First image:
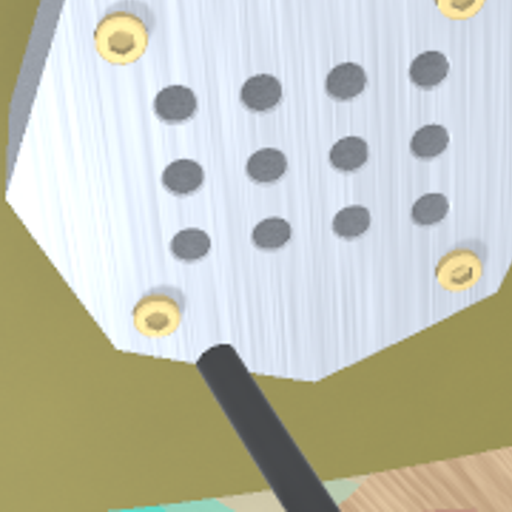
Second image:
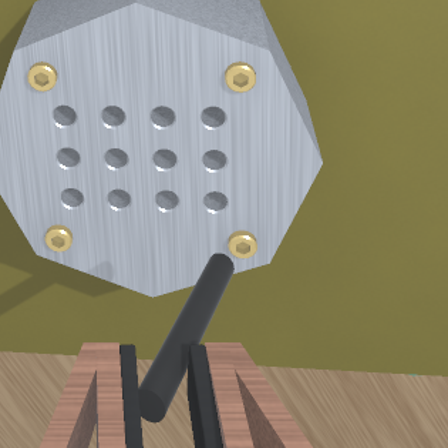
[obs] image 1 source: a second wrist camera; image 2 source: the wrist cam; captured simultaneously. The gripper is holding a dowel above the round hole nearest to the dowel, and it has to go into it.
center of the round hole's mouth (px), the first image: x=183, y=178
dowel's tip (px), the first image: x=215, y=358
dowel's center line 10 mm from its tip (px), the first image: x=260, y=429
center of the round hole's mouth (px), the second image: x=214, y=161
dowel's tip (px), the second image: x=221, y=265
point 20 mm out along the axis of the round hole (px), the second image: x=218, y=231
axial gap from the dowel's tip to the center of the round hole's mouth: 31.0 mm
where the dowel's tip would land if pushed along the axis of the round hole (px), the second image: x=214, y=150
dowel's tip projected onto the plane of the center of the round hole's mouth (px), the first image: x=184, y=196
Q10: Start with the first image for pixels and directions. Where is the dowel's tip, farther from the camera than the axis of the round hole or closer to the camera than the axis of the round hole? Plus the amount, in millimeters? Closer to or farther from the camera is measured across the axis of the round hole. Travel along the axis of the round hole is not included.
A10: 2.6 mm farther
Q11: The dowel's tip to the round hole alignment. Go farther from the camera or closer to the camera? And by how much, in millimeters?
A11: 2.6 mm closer
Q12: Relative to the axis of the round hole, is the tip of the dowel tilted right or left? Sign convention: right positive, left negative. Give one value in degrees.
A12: -17
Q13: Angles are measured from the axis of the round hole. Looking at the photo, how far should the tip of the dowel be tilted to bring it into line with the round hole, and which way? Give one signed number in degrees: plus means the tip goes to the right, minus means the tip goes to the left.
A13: 17°
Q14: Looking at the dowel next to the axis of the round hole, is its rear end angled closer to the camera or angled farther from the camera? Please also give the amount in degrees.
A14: 14° farther
